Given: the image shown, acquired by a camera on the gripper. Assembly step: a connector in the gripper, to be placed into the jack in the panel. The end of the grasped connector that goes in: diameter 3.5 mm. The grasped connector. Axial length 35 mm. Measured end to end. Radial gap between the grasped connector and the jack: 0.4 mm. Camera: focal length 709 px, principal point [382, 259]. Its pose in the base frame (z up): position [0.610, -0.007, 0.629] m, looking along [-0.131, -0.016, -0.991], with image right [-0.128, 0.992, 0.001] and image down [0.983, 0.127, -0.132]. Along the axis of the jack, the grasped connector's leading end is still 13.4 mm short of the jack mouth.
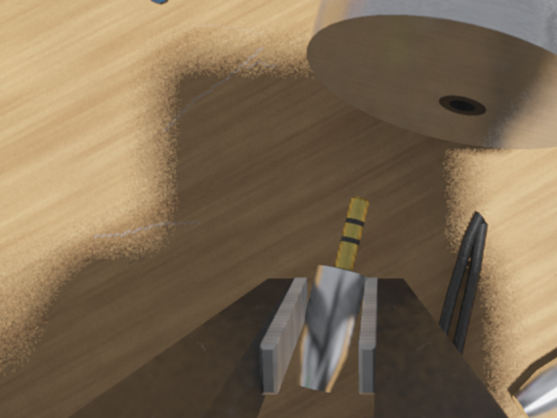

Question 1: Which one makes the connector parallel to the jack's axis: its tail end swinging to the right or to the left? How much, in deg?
0.4 degrees left
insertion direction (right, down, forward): [0.24, -0.96, 0.13]
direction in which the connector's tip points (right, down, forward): [0.23, -0.97, 0.11]

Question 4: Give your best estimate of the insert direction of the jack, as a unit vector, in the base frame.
[-0.99, 0.11, 0.00]
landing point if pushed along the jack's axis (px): [378, 130]

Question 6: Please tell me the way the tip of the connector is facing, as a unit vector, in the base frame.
[-0.99, 0.11, 0.01]
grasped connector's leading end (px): [360, 198]

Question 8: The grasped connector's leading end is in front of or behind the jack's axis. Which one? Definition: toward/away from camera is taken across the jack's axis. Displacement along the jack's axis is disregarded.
behind

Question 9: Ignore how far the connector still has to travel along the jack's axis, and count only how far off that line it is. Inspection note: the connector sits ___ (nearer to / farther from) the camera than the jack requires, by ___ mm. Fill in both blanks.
Farther from, 23 mm
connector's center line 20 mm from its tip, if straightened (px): [333, 303]

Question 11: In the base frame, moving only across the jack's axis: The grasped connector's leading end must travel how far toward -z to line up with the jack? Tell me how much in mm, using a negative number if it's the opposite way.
-22

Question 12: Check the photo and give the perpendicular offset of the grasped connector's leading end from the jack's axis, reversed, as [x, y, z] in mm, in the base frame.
[1.5, 13.5, 22.2]

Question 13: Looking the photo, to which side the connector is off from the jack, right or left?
Left
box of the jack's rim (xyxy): [449, 99, 475, 111]
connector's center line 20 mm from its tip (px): [334, 303]
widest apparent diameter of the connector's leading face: 13 px
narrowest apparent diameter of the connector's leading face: 3 px
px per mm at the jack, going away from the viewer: 2.4
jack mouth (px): [462, 105]
